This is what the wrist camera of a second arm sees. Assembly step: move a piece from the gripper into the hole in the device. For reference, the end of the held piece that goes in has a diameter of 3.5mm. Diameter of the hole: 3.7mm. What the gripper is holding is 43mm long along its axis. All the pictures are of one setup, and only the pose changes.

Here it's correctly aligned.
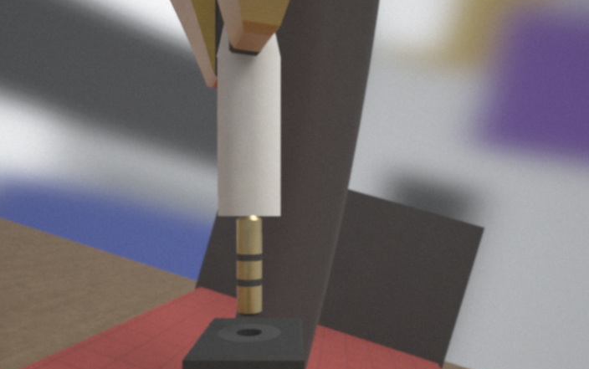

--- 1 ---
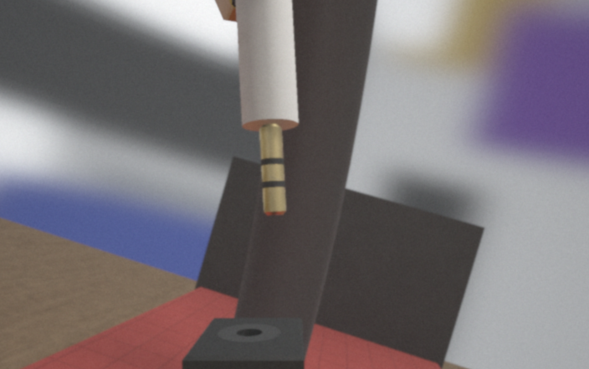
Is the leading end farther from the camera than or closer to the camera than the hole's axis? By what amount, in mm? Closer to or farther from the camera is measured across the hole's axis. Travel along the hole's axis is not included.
6.0 mm farther

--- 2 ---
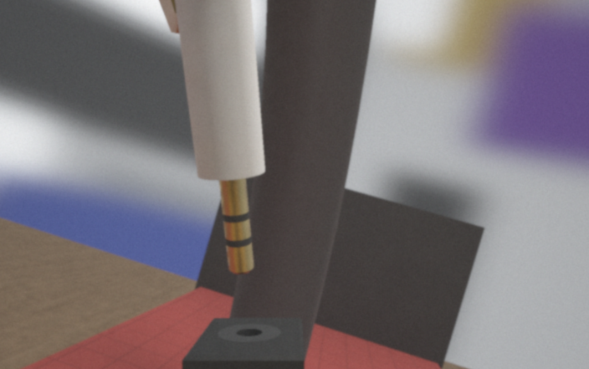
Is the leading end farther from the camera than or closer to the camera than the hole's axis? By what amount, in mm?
0.2 mm closer

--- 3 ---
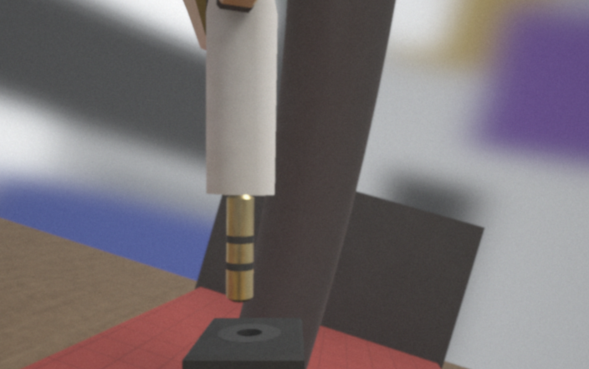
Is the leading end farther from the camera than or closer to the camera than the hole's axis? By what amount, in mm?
4.0 mm closer

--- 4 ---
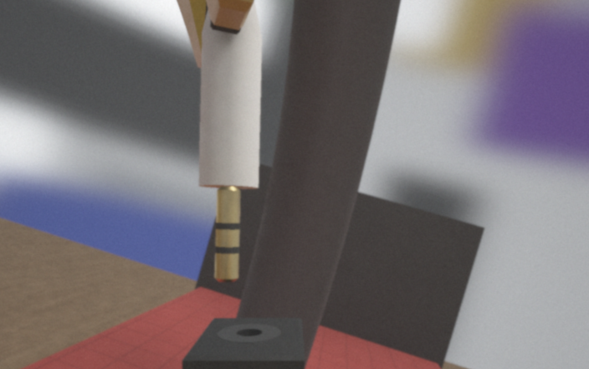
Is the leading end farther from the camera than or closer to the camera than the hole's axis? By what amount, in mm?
3.6 mm farther
